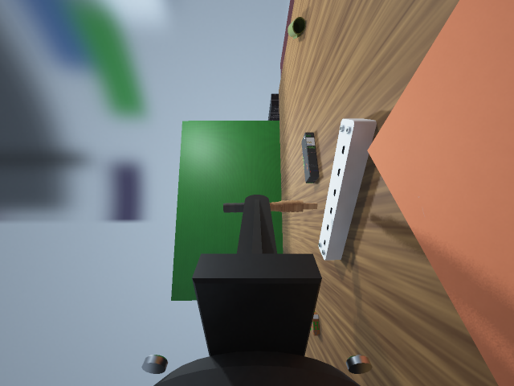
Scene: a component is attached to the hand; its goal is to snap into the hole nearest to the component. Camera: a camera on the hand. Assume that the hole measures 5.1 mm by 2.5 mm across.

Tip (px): (317, 205)
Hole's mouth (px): (331, 210)
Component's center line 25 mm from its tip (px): (282, 206)
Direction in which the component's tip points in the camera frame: [1.00, -0.02, 0.00]
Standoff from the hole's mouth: 9.8 mm
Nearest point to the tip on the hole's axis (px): (317, 210)
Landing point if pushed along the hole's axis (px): (330, 205)

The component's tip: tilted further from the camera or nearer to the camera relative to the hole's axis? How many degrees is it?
1° nearer

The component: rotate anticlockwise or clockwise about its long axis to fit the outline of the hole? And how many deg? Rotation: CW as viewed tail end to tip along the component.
Can't tell exactly from this view: probably between 42° clockwise and 28° anticlockwise. I'd look again from closer, or from another side.

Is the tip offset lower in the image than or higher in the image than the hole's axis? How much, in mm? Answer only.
3.7 mm higher

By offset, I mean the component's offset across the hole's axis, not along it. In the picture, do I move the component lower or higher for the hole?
Move it lower in the picture.

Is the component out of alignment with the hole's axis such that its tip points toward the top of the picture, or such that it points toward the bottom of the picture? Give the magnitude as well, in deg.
1° up
